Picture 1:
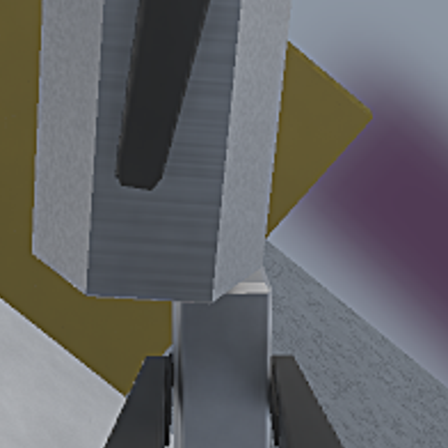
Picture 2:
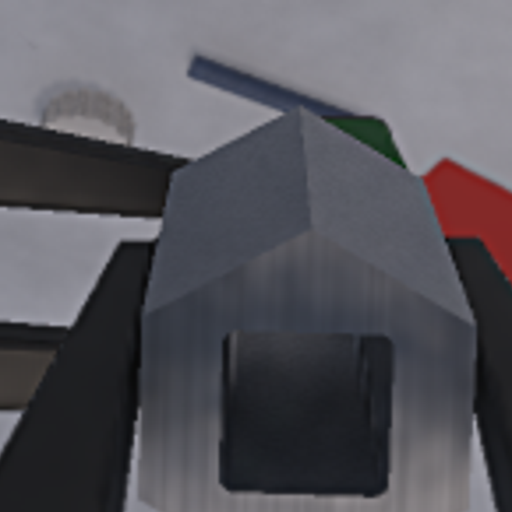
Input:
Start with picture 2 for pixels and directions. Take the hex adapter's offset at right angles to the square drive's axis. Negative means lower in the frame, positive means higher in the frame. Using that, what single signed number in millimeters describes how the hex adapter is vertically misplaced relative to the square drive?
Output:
+10.3 mm
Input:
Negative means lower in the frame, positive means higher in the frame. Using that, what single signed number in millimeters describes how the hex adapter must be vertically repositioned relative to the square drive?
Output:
-10.3 mm
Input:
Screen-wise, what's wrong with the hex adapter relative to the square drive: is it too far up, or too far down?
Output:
It's too far up on the screen.
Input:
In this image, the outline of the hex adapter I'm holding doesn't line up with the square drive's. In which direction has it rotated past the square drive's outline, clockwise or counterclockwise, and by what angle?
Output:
Clockwise, 1.9°.
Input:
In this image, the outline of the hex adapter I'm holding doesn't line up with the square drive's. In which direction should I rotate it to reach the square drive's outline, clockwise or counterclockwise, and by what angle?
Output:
Counterclockwise, 1.9°.
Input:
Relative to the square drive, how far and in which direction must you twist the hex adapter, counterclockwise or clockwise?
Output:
Twist it 1.9° counterclockwise.
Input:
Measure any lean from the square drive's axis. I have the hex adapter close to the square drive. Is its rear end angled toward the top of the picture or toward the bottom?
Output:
Bottom
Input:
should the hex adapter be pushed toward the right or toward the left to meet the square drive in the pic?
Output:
toward the right
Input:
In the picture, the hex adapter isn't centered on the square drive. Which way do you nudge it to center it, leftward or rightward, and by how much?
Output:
Rightward, 8.5 mm
